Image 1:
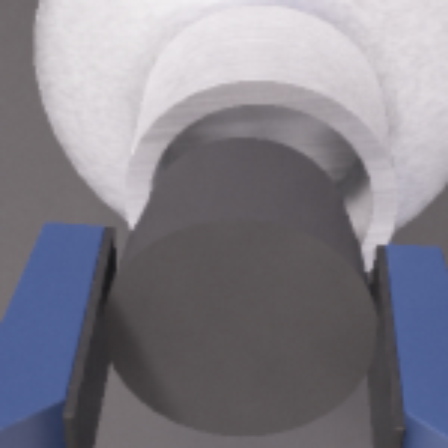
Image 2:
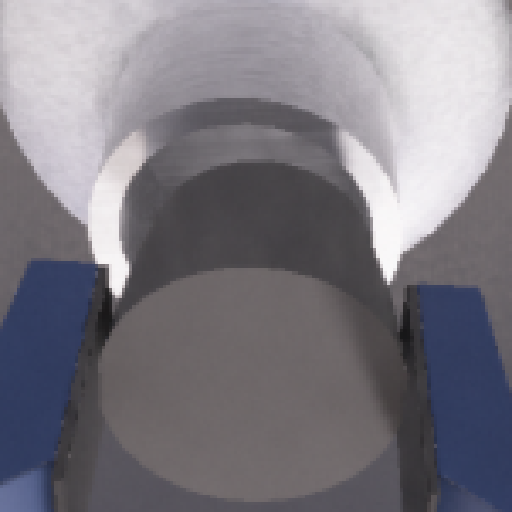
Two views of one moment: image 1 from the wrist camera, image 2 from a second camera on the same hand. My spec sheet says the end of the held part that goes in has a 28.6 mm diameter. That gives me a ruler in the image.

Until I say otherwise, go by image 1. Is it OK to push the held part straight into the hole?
No. Move the held part 1.8 mm to the right. Then push it straight in.
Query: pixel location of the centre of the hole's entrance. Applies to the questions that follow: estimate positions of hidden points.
(262, 205)
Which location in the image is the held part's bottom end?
(248, 225)
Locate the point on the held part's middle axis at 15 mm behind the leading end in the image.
(244, 293)
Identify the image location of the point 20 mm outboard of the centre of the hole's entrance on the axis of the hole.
(259, 293)
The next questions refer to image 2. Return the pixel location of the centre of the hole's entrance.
(247, 236)
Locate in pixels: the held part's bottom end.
(262, 258)
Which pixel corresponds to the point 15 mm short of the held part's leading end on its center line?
(257, 341)
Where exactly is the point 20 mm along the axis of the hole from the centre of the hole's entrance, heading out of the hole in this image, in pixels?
(240, 346)
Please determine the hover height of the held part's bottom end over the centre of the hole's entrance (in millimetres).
4.6
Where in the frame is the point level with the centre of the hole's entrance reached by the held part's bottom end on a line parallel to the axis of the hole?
(263, 235)
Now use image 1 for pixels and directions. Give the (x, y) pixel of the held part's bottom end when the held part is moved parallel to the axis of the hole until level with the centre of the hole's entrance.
(249, 207)
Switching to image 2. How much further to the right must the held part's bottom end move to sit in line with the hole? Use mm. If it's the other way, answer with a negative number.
-1.8
